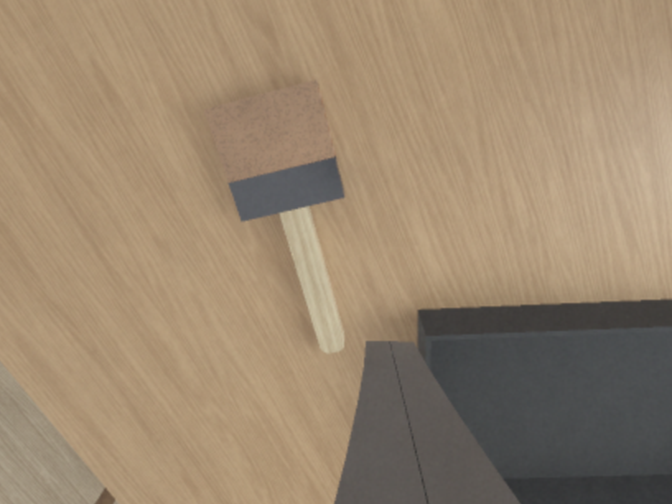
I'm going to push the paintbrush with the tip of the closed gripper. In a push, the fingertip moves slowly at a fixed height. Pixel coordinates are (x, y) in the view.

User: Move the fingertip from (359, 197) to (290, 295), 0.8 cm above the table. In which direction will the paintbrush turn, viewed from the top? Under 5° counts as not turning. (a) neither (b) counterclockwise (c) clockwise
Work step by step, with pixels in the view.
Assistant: In the view, it goes mostly down.
The center of mass is at (291, 199).
The push's line passes right of the center of mass.
Pushing down, right of the center of mass, turns it clockwise.
Answer: c
